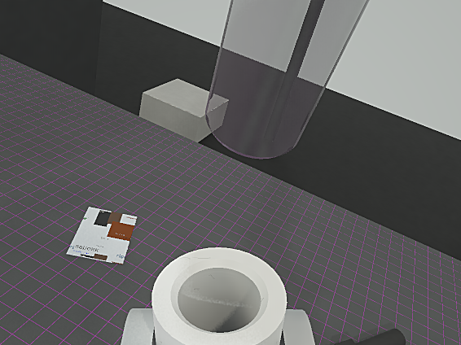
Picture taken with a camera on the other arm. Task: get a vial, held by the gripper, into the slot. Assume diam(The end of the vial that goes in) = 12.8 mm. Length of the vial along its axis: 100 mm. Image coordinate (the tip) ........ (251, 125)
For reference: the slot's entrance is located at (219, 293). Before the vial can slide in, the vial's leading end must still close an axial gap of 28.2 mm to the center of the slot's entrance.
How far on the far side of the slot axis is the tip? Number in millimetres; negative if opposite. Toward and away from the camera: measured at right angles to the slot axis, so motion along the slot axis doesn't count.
4

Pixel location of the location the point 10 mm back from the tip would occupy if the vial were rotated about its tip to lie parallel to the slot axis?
(257, 48)

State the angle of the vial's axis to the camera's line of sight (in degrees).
48.8

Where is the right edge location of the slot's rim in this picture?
(261, 295)

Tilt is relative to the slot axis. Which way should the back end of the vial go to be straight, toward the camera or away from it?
Away from the camera, by 16.9°.

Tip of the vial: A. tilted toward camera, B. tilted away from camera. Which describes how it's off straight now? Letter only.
B

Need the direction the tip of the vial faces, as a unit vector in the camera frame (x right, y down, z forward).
[-0.21, 0.59, 0.78]

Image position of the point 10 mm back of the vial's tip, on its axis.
(274, 62)

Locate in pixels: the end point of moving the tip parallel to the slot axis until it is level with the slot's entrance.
(239, 276)

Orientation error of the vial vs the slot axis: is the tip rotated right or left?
left

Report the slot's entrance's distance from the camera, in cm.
7.0 cm

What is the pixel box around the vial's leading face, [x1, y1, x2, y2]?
[208, 96, 293, 158]
